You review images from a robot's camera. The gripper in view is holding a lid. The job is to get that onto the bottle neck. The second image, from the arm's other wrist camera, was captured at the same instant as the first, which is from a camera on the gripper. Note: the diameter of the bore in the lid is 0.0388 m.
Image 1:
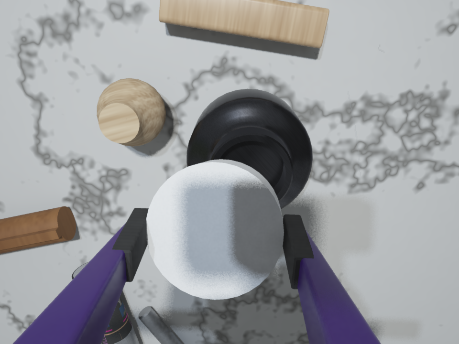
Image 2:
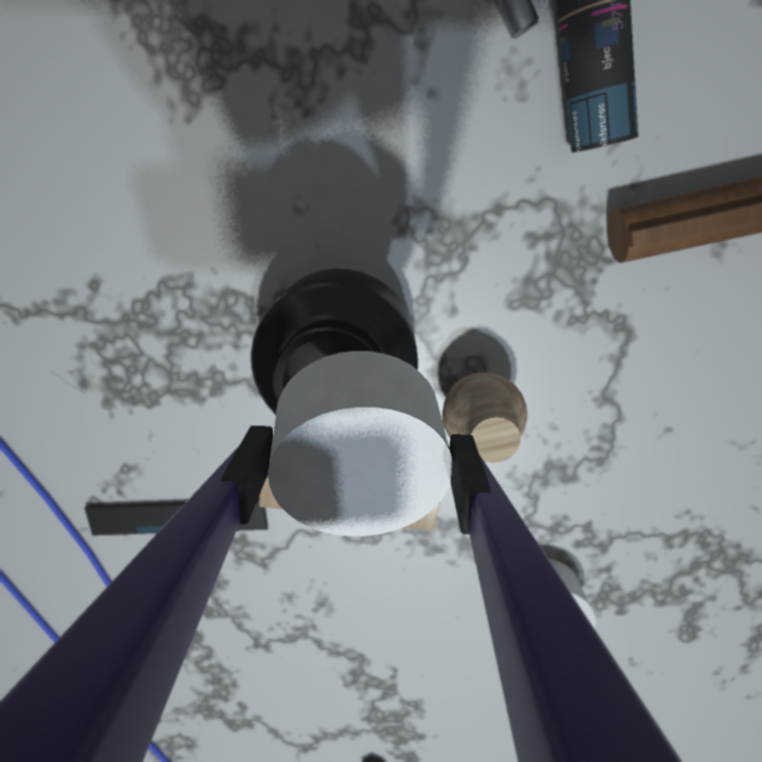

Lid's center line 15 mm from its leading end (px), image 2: (360, 459)
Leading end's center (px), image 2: (358, 417)
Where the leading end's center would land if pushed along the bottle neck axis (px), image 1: (224, 182)
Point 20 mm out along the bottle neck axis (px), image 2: (321, 407)

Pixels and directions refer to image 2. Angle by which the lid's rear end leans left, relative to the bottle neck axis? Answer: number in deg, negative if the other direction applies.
-8

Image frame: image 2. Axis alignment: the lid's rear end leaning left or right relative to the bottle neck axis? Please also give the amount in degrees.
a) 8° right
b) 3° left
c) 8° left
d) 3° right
a
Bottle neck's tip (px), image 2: (329, 383)

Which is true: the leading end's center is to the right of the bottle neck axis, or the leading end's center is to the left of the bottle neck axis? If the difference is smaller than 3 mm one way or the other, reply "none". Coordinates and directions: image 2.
Right

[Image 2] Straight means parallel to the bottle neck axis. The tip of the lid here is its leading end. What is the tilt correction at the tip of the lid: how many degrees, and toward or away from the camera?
15° away from the camera

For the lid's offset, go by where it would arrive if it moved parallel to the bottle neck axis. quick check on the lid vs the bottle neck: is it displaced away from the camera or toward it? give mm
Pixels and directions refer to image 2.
toward the camera, 6.0 mm
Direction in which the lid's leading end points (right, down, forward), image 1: [0.10, -0.07, 0.99]
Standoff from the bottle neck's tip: 34.7 mm
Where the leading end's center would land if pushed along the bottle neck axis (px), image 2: (363, 372)
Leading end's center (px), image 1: (221, 218)
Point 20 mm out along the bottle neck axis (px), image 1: (252, 192)
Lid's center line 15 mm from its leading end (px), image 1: (216, 227)
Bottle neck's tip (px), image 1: (250, 174)
